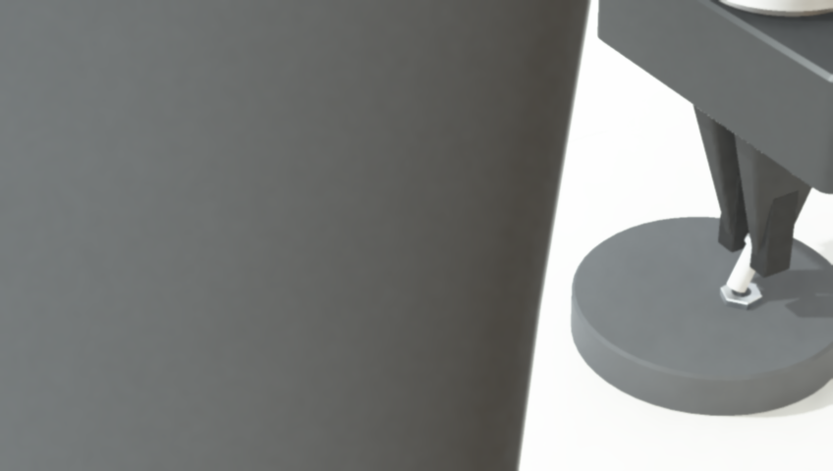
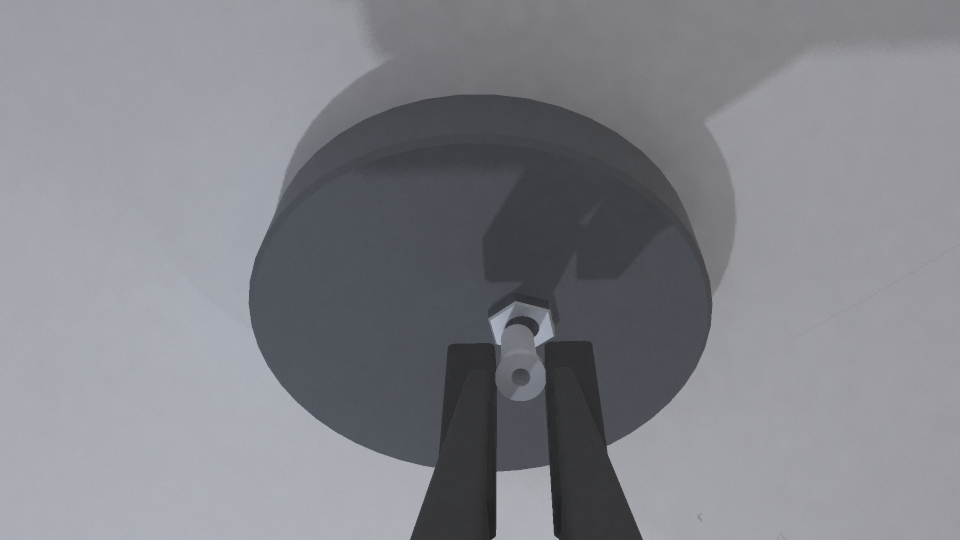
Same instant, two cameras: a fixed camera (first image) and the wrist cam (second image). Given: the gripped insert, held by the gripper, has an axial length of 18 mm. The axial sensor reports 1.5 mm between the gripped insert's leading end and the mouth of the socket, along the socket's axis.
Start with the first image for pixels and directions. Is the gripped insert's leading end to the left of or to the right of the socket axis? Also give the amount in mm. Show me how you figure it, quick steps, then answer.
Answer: Tip at (736, 287), socket at (741, 291)
Gap along the axis ≈ 1.5 mm
Pushed straight in, it lands at (735, 291)
Its miss has a component of 5.6 px to the left
Scale that way ≈ 3.03 px/mm
Offset = 5.6 / 3.03 = 1.8 mm
Final answer: 1.8 mm left

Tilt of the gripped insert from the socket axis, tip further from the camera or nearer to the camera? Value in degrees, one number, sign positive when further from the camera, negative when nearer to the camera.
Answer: -16

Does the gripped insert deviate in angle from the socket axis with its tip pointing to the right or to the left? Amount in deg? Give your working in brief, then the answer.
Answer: Tip at (736, 287)
10 mm back along its center line: (748, 262)
If it were straight, that would be at (738, 263)
The difference has a component of 10.2 px to the right
At about 3.06 px/mm, that's 10.2 / 3.06 = 3.3 mm
Its back end leans asin(3.3 / 10) = 19° that way, so its tip points to the left
Final answer: 19° left
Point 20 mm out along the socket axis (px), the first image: (746, 242)
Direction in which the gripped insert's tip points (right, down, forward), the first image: [-0.35, 0.86, 0.36]
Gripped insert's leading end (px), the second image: (517, 339)
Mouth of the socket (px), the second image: (522, 328)
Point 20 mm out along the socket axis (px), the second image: (524, 408)
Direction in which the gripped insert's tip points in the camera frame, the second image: [0.01, -0.25, 0.97]
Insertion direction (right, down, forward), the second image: [0.02, -0.63, 0.77]
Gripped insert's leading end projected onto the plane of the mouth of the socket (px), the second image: (517, 334)

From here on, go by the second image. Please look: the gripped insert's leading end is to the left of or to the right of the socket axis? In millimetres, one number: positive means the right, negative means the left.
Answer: -1.0

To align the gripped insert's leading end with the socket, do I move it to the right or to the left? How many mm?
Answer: 1.0 mm right
